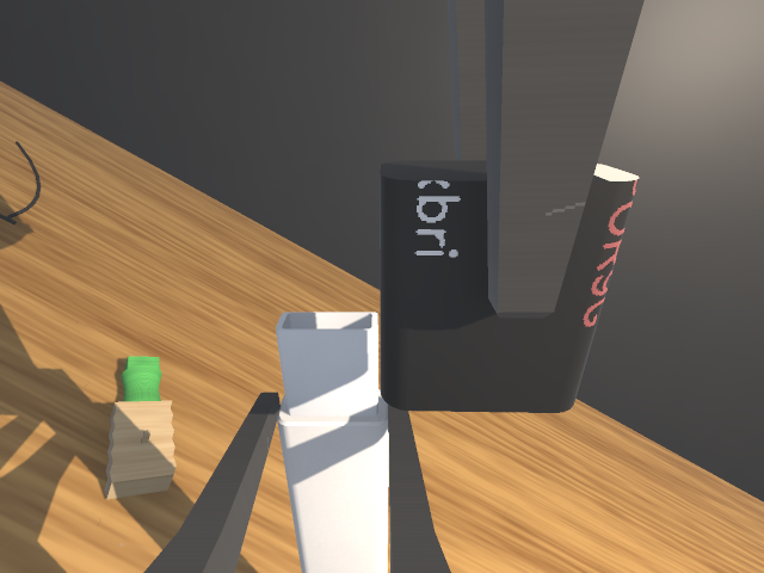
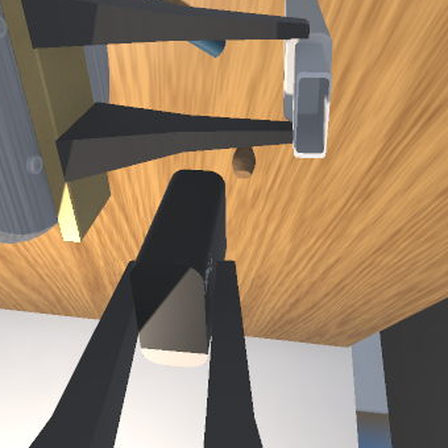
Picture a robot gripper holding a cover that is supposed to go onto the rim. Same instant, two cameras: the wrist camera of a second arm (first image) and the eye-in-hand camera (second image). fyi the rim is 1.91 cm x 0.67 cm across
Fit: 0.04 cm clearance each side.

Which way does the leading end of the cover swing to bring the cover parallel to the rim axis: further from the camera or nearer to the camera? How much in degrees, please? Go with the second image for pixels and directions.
0°
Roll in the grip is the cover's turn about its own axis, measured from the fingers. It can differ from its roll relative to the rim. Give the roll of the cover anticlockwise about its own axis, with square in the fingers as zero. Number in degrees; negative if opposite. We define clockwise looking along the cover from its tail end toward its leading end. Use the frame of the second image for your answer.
0
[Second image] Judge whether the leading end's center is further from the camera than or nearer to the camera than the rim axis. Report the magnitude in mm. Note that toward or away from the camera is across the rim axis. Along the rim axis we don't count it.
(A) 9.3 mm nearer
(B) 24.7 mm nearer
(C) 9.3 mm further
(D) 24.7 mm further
D
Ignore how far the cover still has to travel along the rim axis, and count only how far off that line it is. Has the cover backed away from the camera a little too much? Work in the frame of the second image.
Yes
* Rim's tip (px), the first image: [328, 320]
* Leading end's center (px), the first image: [472, 381]
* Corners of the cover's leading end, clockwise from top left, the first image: [381, 353], [548, 355], [584, 415], [379, 412]
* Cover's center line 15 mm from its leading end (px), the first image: [485, 278]
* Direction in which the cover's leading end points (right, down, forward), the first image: [0.00, 0.90, 0.44]
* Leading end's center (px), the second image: [199, 215]
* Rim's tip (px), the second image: [311, 117]
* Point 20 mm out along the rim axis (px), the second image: [318, 169]
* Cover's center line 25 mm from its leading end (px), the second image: [173, 307]
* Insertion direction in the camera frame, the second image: [0.10, -0.45, 0.89]
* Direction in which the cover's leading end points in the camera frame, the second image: [0.10, -0.45, 0.89]
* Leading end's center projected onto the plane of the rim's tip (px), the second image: [203, 202]
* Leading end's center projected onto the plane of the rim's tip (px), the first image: [468, 409]
